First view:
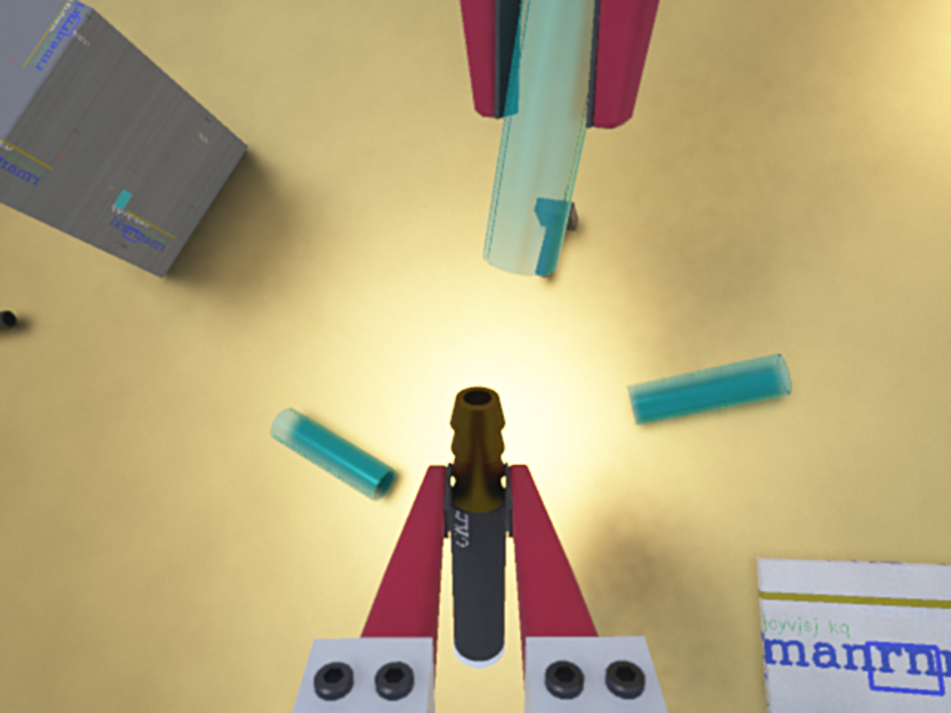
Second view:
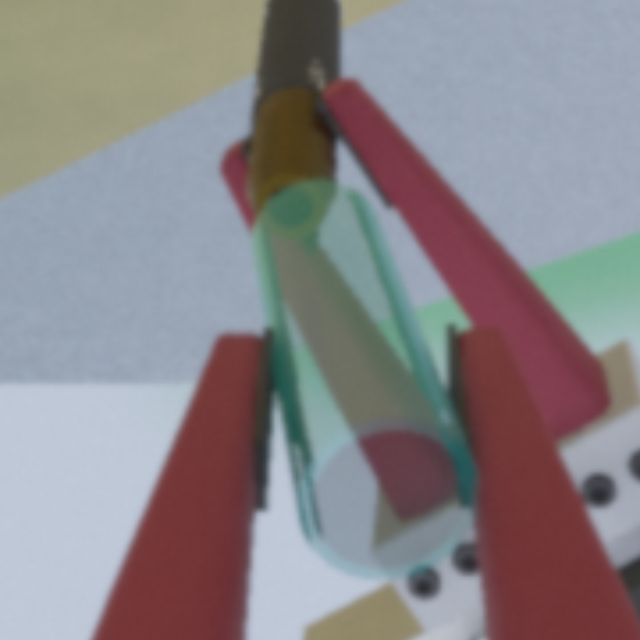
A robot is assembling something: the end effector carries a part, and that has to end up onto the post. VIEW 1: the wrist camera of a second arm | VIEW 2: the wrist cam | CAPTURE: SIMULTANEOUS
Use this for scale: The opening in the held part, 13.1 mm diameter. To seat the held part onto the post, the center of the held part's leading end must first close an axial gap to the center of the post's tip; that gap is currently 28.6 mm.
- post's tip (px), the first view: (477, 397)
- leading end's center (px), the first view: (519, 261)
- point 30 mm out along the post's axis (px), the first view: (476, 266)
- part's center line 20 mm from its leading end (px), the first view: (538, 162)
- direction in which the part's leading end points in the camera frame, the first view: [-0.14, 0.87, 0.48]
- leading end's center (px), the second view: (316, 241)
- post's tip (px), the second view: (290, 206)
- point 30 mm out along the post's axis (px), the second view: (283, 321)
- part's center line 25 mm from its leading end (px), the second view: (344, 338)
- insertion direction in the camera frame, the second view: [-0.01, -0.37, 0.93]
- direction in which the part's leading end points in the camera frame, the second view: [-0.13, -0.29, 0.95]
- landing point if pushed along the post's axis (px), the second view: (319, 140)
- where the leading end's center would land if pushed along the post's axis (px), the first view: (516, 382)

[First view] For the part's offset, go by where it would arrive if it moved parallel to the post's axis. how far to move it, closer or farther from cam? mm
closer, 6 mm

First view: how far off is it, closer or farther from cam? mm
farther, 6 mm

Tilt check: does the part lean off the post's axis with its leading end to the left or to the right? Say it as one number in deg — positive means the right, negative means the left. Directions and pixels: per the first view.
-8

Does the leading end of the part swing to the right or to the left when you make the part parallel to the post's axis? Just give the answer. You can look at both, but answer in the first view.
right

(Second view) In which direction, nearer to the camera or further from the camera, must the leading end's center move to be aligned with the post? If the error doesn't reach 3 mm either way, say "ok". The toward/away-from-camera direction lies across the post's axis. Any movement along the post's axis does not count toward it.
further

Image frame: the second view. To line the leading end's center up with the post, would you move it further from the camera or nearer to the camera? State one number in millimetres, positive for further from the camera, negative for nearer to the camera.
10
